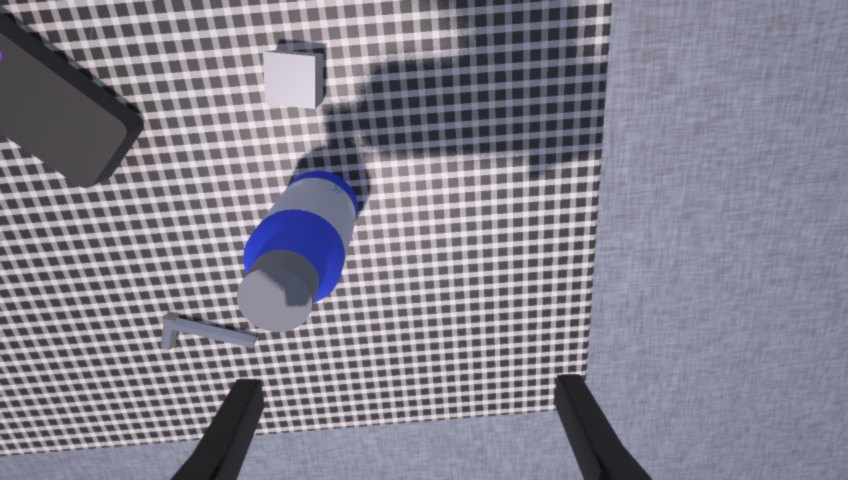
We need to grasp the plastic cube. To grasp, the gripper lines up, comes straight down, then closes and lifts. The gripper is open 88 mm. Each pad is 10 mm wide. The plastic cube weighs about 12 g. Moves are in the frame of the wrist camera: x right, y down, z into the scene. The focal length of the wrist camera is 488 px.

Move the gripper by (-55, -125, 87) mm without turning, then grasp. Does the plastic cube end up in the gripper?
Yes.
